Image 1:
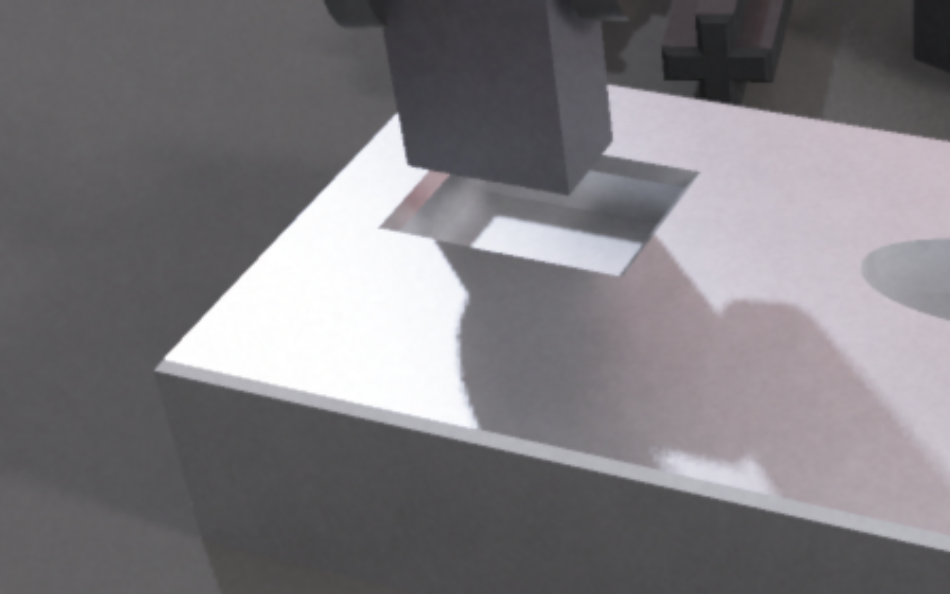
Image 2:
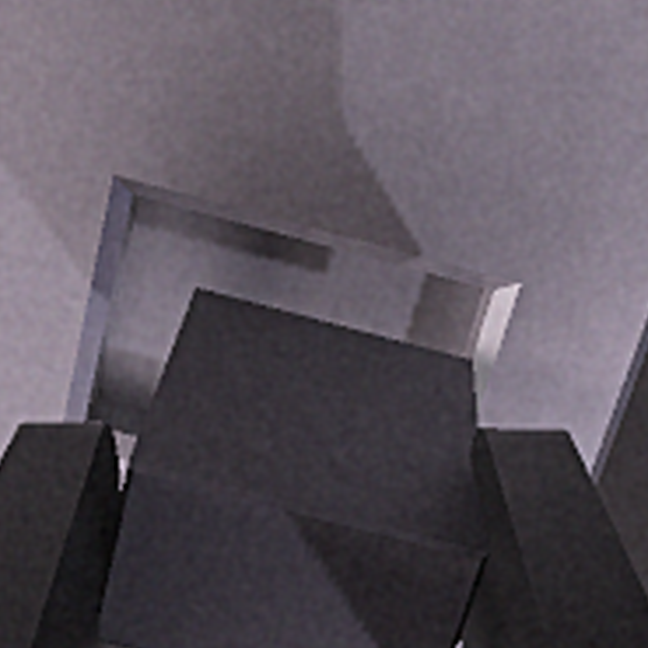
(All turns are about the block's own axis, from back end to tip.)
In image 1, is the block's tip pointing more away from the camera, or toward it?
away
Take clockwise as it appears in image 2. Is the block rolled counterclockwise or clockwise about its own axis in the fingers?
clockwise
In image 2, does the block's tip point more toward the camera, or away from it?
away
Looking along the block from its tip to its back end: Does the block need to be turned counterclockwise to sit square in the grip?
no
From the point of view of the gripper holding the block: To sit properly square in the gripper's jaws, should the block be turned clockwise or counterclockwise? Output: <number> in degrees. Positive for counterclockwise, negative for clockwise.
+13
